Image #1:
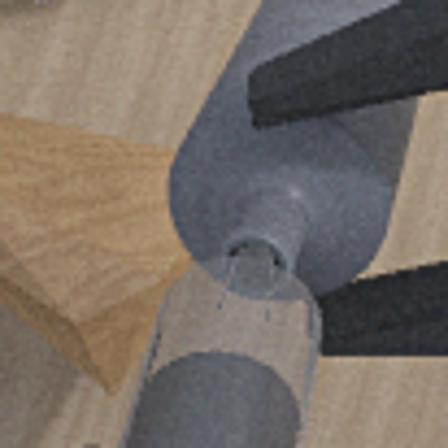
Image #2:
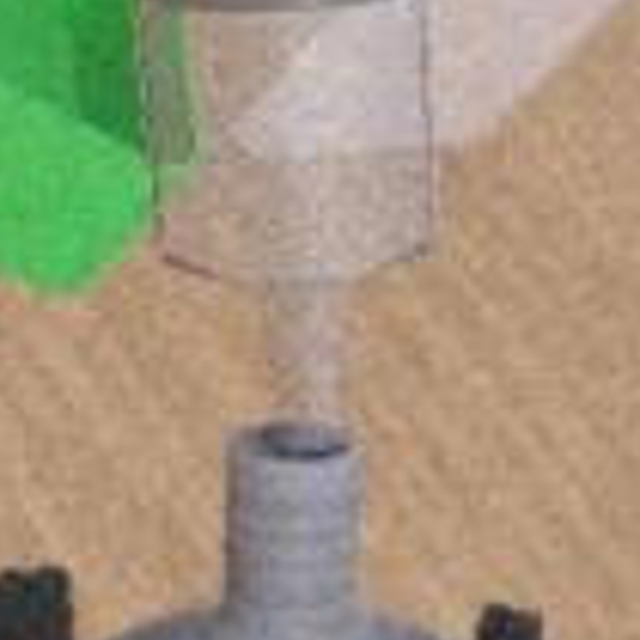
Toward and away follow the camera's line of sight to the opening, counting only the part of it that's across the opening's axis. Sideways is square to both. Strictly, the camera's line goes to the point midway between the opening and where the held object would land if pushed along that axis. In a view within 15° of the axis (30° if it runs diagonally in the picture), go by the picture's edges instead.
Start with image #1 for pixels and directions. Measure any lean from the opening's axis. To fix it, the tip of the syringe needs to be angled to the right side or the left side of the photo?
It needs to be angled to the right side.

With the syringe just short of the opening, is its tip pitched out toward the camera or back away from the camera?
Out toward the camera

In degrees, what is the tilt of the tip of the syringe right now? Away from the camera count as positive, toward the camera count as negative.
-4.1°

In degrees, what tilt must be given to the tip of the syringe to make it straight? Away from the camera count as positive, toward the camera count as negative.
+4.1°

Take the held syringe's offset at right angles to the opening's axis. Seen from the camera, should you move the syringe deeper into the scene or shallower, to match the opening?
Deeper

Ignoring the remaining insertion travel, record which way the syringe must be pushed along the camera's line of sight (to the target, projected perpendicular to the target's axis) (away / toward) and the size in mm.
Away, 1.5 mm
